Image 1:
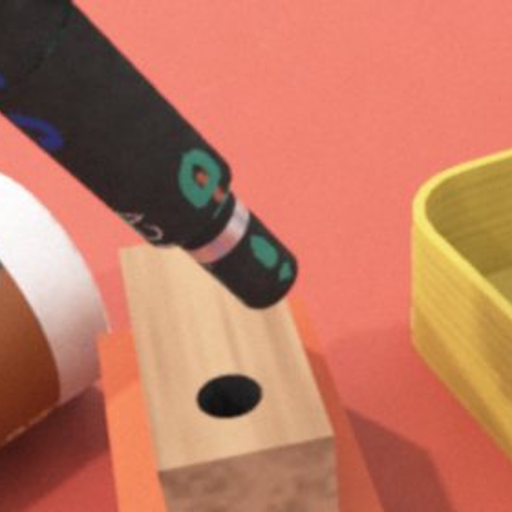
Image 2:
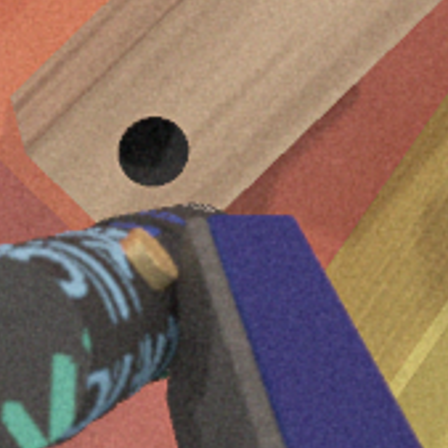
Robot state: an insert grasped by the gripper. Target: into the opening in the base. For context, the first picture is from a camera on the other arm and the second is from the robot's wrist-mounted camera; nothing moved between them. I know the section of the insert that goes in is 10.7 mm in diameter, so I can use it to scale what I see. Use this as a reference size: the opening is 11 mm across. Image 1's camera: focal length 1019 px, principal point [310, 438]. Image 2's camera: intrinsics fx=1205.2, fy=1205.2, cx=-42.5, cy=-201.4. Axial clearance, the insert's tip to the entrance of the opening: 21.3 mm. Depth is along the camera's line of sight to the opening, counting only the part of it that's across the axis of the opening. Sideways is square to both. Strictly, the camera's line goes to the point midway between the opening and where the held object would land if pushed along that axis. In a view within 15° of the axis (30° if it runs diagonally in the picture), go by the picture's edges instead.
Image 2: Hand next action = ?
Tilt the insert's tail end 12° right and 30° to the far side, pivoting on its tip. Shift the insert 1.9 mm left and 8.6 mm to the near side. Then push it straight in.
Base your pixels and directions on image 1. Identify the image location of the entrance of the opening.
[229, 395]
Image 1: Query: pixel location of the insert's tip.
[270, 281]
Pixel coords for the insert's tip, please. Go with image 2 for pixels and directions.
[228, 257]
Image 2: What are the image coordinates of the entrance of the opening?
[153, 151]
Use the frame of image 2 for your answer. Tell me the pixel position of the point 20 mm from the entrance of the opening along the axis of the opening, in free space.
[183, 206]
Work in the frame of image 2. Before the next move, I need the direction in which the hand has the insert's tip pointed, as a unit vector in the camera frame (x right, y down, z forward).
[0.39, 0.26, 0.88]
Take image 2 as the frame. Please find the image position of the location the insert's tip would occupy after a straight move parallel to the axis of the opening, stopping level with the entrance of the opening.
[191, 193]
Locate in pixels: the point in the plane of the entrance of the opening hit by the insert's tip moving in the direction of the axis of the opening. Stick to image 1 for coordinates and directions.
[282, 386]
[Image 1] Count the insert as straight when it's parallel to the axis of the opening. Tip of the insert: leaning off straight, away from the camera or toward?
Away
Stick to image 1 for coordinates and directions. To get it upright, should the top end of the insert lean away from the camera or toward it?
away
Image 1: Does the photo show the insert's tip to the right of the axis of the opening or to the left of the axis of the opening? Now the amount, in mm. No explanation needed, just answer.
Right, 8.8 mm
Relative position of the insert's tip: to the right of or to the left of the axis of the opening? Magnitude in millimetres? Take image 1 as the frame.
Right, 8.8 mm
